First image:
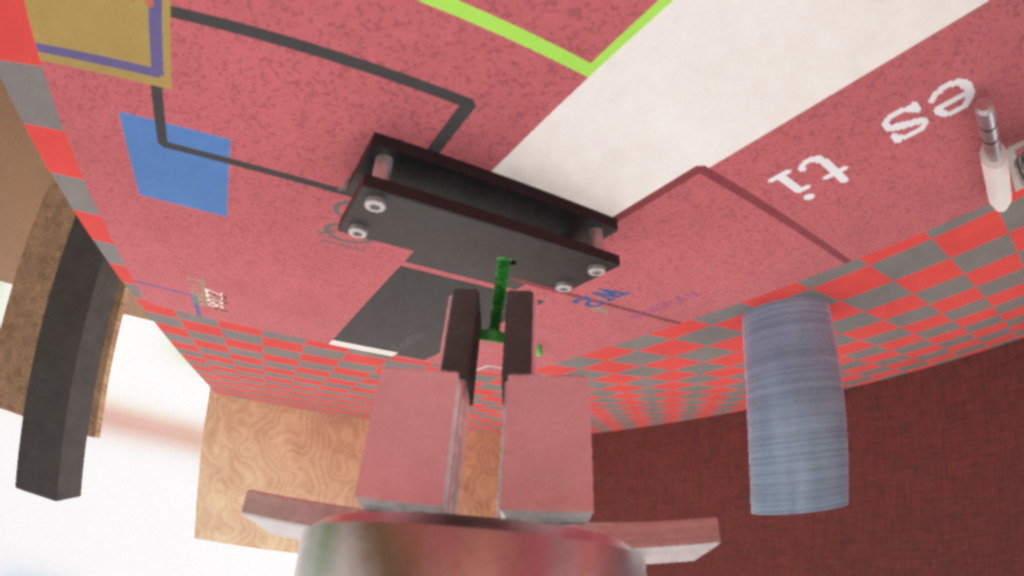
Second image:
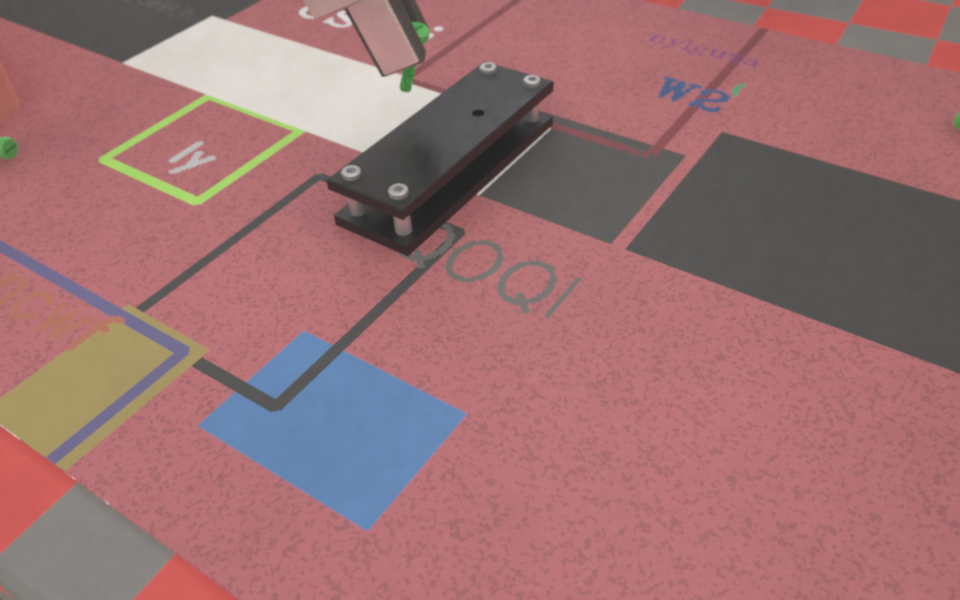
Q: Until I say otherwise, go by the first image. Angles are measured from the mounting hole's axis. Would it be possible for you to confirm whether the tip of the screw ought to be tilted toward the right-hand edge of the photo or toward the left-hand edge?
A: It ought to be tilted toward the left-hand edge.
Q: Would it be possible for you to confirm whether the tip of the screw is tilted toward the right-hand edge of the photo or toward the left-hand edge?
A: It is tilted toward the right-hand edge.
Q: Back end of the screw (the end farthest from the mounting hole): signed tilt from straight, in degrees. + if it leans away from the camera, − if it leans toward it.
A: 16.4°
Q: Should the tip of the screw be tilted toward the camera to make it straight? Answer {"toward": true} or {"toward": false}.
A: {"toward": false}
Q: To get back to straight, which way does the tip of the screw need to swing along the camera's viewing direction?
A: Away from the camera
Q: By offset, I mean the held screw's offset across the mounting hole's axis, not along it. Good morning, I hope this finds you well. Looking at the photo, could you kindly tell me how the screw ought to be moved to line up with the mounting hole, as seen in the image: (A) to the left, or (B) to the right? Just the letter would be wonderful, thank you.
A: B
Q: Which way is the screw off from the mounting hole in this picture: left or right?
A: left
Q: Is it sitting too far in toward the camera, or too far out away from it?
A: Too far in toward the camera
